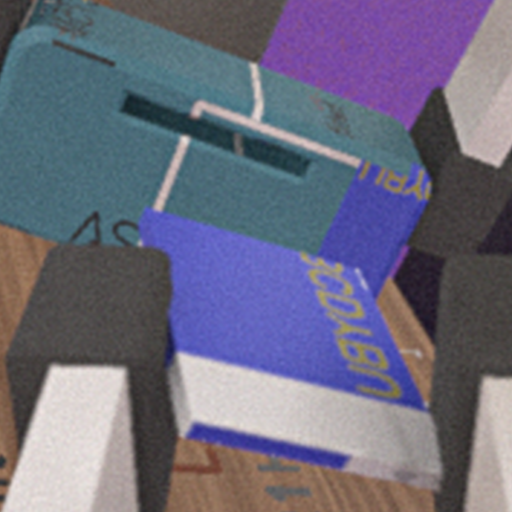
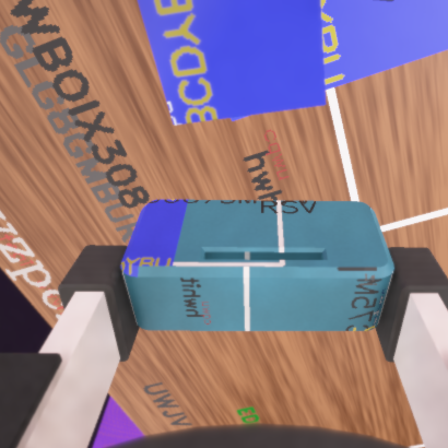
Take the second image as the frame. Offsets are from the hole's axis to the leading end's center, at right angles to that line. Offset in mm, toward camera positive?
1 mm

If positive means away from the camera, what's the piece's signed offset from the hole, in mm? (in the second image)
-1 mm

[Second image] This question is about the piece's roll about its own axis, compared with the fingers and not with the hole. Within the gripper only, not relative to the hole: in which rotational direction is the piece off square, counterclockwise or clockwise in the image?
Clockwise

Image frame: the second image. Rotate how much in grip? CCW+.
+24°

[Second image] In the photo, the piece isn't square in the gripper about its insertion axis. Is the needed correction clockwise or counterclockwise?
Counterclockwise

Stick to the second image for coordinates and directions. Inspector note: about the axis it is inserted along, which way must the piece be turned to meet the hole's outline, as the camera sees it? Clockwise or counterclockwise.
counterclockwise

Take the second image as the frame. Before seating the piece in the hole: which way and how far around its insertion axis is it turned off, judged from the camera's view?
clockwise 2°

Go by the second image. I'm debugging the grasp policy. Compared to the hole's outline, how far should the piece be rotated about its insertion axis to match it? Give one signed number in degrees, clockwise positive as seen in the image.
-2°

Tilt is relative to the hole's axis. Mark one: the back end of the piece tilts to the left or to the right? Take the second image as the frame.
left

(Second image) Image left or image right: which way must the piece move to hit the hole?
Image right

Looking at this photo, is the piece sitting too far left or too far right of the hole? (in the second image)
It's sitting too far left.
